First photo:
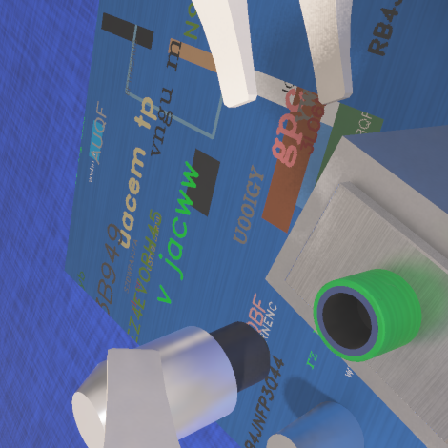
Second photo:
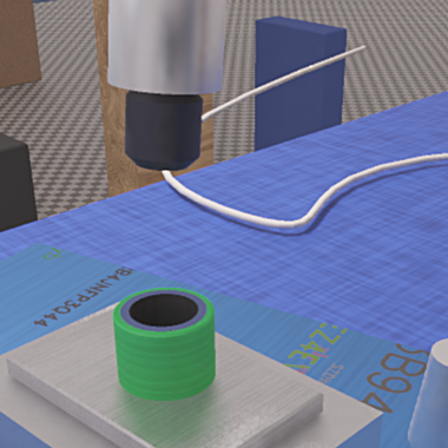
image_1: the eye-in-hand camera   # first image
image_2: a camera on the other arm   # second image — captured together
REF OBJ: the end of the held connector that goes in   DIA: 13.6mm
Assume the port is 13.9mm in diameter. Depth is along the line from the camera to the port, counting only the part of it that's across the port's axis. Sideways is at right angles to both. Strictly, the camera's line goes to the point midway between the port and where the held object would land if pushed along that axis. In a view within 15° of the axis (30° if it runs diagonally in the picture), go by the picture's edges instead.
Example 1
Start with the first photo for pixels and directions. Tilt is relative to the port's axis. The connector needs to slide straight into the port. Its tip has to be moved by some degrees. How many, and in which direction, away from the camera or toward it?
6 degrees, away from the camera.

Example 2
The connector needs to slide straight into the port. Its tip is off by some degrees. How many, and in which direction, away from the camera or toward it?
6 degrees, toward the camera.

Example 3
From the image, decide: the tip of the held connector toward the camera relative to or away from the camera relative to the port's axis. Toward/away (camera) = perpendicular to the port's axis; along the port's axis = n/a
away

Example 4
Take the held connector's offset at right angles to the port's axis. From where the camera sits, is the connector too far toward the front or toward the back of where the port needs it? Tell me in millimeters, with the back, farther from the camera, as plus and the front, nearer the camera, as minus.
+1 mm
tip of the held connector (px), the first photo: [254, 348]
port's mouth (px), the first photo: [346, 320]
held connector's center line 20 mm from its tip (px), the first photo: [182, 381]
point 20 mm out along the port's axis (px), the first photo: [290, 340]
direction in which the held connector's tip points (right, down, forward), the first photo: [0.85, -0.25, 0.46]
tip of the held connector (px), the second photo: [161, 164]
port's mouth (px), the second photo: [163, 309]
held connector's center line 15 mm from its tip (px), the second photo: [165, 78]
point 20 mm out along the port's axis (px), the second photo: [158, 216]
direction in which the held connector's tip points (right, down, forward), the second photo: [-0.07, 0.90, 0.42]
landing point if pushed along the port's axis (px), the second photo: [169, 311]
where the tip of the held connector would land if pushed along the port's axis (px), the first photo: [342, 318]

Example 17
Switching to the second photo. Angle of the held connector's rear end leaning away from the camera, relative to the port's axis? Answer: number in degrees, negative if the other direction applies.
6

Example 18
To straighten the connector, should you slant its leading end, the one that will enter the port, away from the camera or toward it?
away

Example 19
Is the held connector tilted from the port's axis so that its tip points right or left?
left

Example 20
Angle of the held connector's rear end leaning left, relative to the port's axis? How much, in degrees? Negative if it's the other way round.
-5
